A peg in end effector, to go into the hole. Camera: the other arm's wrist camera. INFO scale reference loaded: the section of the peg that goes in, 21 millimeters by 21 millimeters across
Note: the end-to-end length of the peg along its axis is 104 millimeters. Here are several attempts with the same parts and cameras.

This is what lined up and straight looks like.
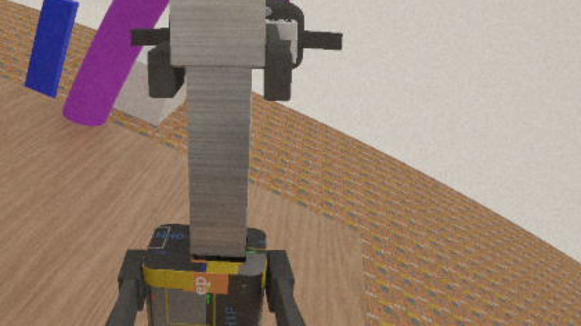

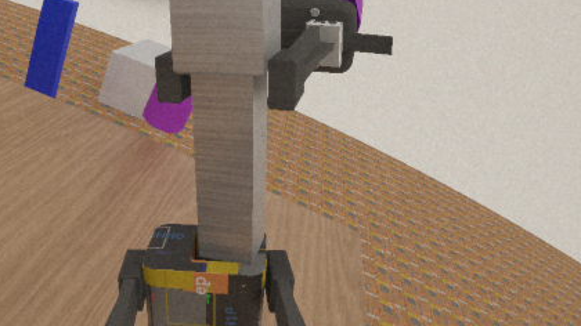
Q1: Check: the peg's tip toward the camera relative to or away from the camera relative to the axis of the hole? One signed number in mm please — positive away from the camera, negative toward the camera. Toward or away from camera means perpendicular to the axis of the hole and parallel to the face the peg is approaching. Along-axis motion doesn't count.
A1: -0.9
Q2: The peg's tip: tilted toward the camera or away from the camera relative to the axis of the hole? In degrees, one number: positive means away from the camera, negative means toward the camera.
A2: 1
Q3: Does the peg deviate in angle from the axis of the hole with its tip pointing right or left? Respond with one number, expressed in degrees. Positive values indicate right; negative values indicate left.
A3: 2
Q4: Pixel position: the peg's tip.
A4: (232, 246)

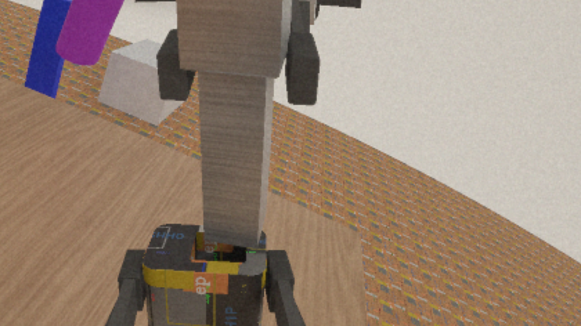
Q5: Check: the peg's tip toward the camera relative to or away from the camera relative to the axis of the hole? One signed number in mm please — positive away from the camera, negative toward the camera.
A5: 3.5
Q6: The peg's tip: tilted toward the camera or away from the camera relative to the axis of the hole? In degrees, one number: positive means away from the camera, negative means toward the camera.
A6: 13
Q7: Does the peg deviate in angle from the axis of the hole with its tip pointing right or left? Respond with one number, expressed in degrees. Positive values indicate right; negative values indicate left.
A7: 0
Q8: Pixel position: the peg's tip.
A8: (236, 226)

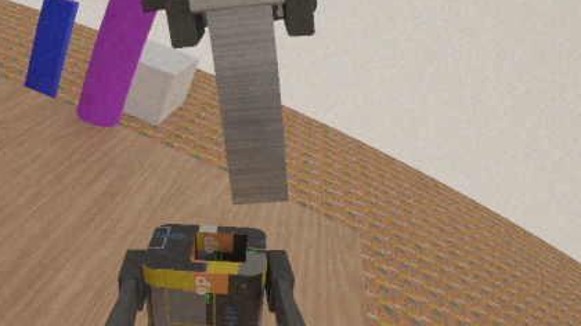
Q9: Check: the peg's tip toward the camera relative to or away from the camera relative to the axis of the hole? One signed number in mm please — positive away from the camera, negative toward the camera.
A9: 6.8
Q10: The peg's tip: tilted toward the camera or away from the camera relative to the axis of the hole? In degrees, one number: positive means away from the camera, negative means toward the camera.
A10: 3
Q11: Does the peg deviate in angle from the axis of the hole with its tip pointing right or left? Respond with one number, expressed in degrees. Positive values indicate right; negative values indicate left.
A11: 7
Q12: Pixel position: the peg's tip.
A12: (260, 189)

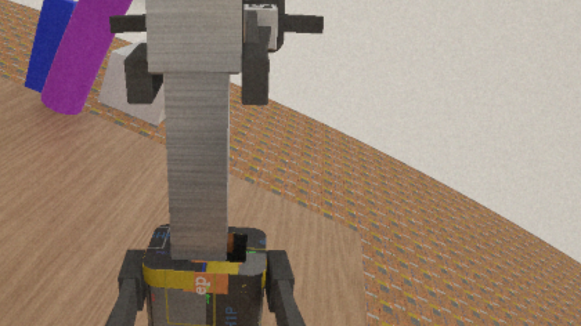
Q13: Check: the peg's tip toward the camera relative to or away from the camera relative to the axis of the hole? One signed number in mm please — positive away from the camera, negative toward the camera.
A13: -0.3
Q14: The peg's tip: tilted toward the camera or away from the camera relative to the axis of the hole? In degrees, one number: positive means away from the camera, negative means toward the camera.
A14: 0
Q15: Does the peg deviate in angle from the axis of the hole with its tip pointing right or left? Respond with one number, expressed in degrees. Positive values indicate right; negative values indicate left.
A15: 0
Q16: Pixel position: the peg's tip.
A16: (200, 246)

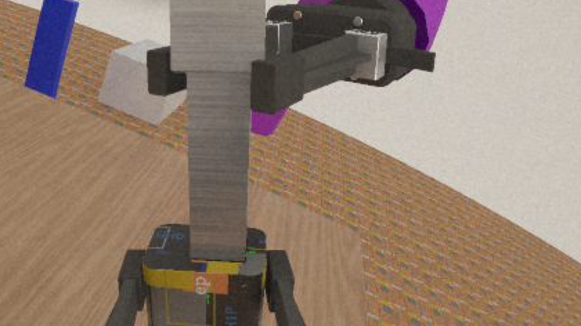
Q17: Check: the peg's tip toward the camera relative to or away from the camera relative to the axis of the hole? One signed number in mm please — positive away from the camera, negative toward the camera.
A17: 0.0
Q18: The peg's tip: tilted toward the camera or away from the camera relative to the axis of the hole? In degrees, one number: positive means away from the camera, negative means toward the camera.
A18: 0
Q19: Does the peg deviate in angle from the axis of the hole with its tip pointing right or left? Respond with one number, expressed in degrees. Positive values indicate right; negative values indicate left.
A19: 0
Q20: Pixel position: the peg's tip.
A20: (219, 245)

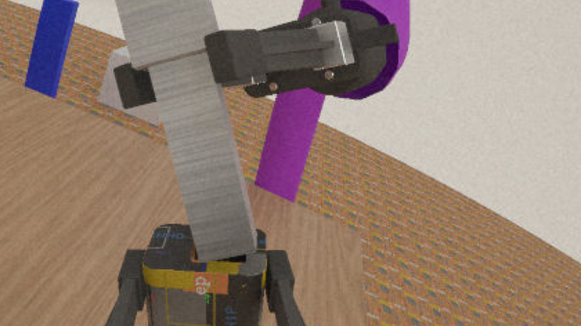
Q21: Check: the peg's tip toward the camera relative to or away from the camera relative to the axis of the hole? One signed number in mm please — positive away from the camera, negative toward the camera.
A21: -8.9
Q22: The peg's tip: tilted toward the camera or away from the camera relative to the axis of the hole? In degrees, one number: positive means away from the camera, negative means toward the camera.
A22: -13
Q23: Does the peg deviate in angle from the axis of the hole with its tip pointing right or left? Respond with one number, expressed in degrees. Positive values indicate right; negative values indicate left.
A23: 14
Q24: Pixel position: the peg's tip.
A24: (229, 247)

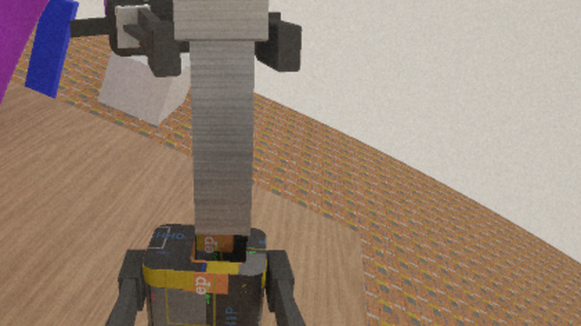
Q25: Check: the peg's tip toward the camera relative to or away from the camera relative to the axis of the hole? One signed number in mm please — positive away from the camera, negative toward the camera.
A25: 2.1
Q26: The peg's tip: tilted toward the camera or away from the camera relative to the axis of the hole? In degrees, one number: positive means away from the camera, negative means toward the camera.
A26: 0
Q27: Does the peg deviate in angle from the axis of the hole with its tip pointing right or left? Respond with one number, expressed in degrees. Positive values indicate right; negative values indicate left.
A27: 1
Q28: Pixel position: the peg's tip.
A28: (223, 221)
